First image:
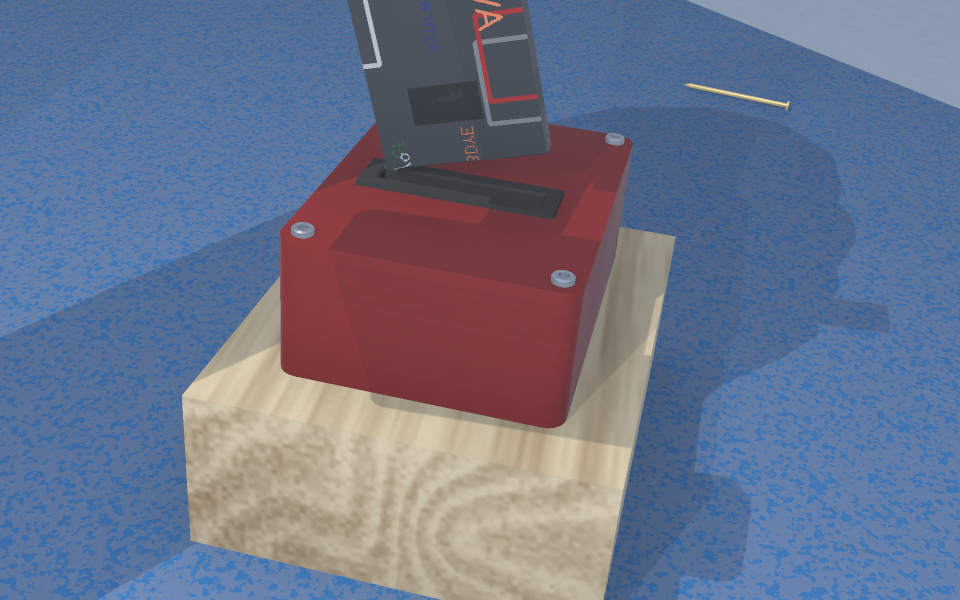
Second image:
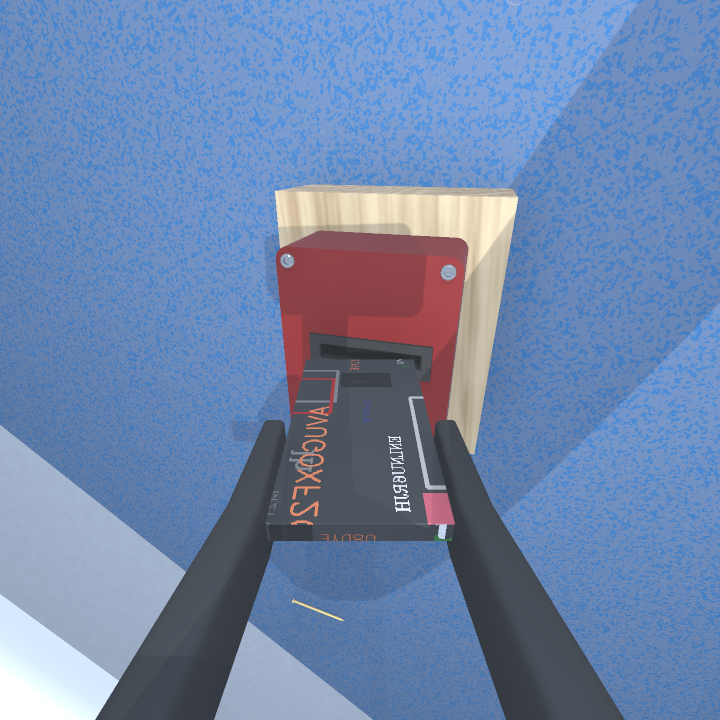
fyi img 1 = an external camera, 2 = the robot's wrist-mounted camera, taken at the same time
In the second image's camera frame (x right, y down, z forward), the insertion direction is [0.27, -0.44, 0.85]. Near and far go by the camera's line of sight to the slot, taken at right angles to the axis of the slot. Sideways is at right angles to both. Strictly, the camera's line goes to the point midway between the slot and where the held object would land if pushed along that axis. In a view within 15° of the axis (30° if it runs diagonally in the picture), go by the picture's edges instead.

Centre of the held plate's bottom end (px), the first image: [468, 157]
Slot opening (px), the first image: [460, 185]
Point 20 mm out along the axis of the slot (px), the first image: [466, 114]
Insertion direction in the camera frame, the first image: [-0.08, 0.86, 0.50]
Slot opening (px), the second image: [368, 357]
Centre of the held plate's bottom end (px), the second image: [360, 365]
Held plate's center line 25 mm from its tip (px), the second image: [360, 400]
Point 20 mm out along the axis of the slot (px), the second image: [355, 380]
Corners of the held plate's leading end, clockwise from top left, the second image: [306, 359], [413, 359], [412, 372], [307, 372]
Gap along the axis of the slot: 8 mm
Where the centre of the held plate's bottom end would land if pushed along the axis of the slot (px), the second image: [365, 357]
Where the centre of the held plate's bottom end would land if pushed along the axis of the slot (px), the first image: [466, 186]
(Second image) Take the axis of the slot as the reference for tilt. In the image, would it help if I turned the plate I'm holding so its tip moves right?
Yes
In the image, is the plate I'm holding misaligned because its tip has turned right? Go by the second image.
No
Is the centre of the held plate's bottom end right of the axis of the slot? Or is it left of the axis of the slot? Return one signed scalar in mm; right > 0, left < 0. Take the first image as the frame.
1
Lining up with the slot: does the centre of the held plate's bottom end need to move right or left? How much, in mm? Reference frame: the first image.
Left, 1 mm
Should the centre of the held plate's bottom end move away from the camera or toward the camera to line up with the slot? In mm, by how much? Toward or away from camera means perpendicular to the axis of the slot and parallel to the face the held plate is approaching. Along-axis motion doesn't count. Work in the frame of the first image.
0 mm
